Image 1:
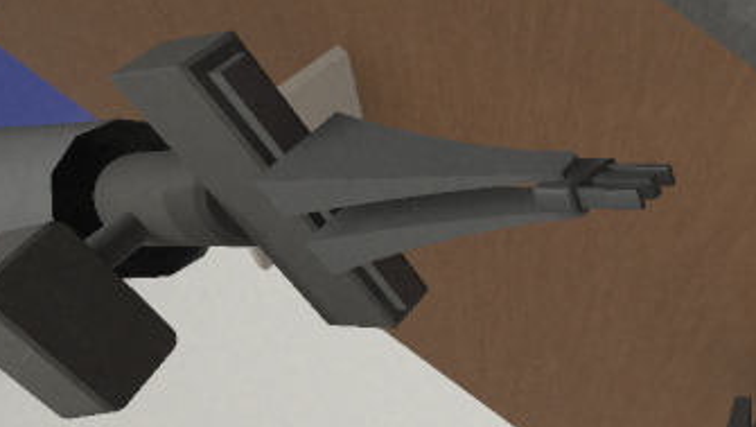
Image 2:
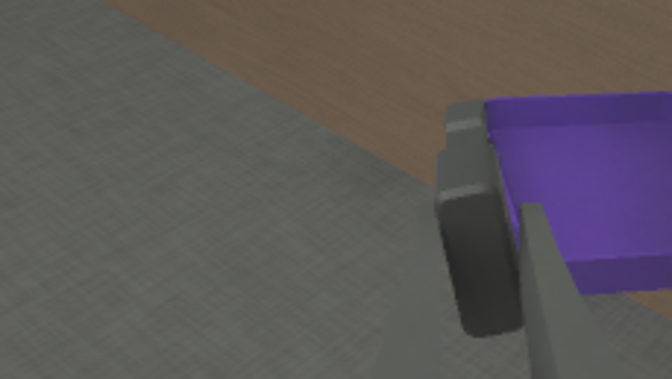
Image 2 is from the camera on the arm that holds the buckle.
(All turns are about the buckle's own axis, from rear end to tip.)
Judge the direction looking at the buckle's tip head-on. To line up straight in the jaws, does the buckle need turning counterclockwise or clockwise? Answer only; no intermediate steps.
Counterclockwise
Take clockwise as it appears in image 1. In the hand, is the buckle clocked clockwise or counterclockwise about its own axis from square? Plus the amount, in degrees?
12.3° clockwise
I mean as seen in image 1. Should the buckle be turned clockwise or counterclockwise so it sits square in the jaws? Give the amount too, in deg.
12.3° counterclockwise
